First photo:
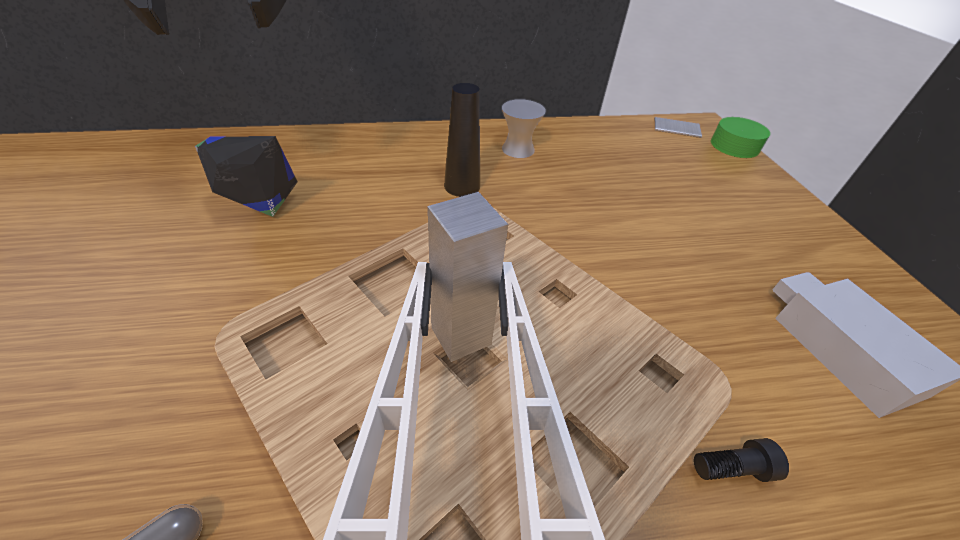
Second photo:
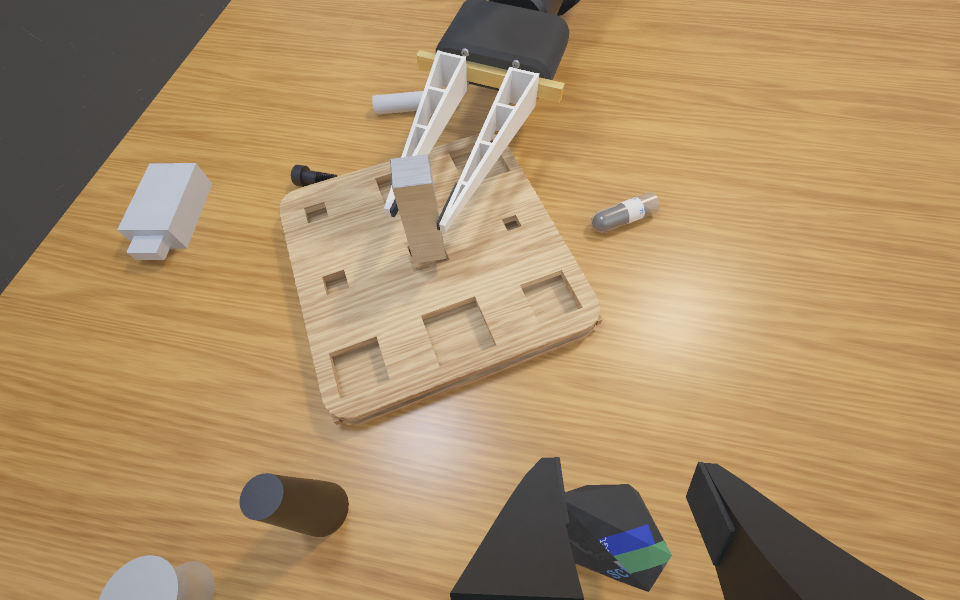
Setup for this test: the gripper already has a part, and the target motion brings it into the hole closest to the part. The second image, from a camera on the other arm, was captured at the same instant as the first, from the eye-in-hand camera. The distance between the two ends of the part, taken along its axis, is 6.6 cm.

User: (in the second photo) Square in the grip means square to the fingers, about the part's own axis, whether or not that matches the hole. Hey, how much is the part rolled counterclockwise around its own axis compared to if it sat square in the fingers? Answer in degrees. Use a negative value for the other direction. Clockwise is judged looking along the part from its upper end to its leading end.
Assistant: 27.9
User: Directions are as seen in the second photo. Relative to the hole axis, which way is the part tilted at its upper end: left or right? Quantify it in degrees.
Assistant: 0.0 degrees
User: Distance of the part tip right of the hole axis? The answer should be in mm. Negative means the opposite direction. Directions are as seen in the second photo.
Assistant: 1.9
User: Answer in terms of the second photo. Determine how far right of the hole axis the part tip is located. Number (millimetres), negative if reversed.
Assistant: 1.9
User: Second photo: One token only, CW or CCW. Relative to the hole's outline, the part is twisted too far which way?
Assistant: CW
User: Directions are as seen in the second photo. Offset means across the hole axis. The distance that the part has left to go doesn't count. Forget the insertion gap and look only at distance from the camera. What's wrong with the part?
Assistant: Too close to the camera.
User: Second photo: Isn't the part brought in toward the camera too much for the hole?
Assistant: Yes
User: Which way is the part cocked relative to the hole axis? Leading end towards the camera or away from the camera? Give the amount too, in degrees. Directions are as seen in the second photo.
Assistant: 0.0 degrees
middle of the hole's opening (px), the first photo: (470, 356)
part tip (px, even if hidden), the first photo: (461, 336)
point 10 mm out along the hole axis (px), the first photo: (471, 342)
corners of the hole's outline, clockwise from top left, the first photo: (438, 353), (472, 330), (502, 358), (467, 385)
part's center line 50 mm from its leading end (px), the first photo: (465, 251)
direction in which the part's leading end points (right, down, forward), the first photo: [-0.04, 0.70, 0.71]
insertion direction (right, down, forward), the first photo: [-0.04, 0.70, 0.71]
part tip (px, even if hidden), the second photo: (428, 248)
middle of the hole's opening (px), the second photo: (426, 251)
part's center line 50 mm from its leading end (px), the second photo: (415, 193)
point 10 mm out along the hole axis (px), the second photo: (424, 242)
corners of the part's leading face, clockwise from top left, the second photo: (412, 238), (441, 234), (445, 258), (414, 263)
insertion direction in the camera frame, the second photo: [0.03, 0.47, 0.88]
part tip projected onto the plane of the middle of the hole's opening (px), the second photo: (430, 257)
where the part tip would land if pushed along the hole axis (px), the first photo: (460, 349)
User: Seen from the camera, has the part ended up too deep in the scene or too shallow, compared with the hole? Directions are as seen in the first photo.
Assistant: Too deep
